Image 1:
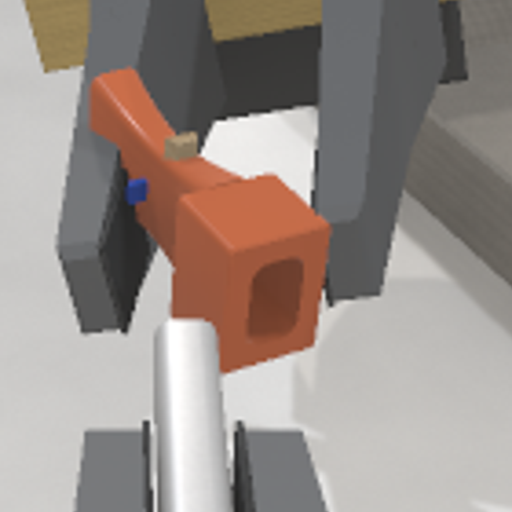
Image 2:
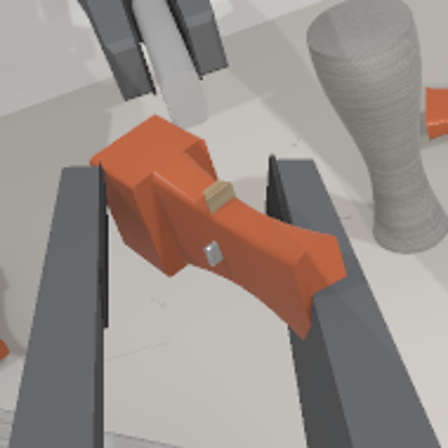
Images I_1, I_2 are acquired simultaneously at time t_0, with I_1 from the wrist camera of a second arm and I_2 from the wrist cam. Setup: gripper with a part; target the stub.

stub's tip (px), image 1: (184, 361)
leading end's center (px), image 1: (275, 302)
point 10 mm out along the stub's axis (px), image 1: (180, 304)
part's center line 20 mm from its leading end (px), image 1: (188, 211)
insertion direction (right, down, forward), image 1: [0.00, 0.60, -0.80]
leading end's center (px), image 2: (140, 180)
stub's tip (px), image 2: (185, 100)
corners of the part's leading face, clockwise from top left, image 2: (86, 159), (156, 111), (188, 199), (124, 246)
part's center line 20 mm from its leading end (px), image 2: (222, 232)
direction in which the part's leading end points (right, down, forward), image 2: [-0.56, -0.28, 0.78]
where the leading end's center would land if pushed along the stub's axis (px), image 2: (127, 132)
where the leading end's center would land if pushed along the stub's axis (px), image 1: (286, 379)
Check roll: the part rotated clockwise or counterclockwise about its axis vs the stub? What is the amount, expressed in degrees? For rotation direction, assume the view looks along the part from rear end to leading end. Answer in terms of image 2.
1° counterclockwise
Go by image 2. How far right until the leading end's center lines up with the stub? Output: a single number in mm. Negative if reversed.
11
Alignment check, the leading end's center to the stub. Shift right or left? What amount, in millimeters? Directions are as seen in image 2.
11 mm right
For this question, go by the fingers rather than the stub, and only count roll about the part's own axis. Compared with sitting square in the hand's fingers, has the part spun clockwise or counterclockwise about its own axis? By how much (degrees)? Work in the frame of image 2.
20° counterclockwise
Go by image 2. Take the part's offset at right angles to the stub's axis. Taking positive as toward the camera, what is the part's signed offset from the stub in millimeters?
-2 mm
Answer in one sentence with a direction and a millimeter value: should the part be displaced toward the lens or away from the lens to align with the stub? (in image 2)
It should be displaced 2 mm toward the lens.
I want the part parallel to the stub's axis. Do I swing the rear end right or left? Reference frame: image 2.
left
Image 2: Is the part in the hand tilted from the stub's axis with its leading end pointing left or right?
left
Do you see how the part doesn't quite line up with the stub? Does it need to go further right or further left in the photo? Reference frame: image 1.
It needs to go further left.
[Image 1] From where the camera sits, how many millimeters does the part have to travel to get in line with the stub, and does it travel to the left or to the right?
10 mm, to the left
